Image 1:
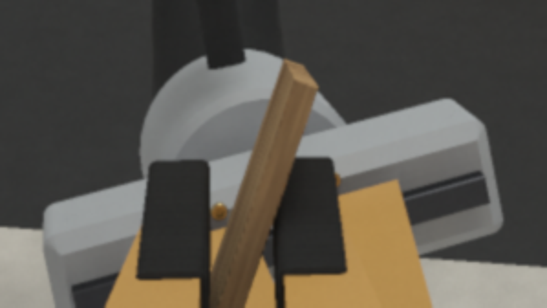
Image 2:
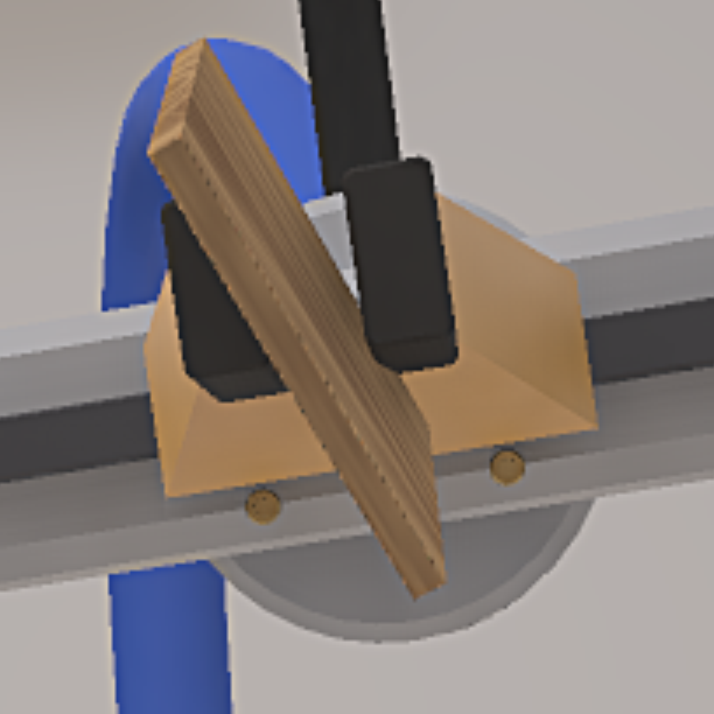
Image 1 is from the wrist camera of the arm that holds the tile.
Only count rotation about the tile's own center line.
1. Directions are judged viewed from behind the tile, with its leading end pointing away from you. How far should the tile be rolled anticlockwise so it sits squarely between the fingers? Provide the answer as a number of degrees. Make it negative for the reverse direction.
20
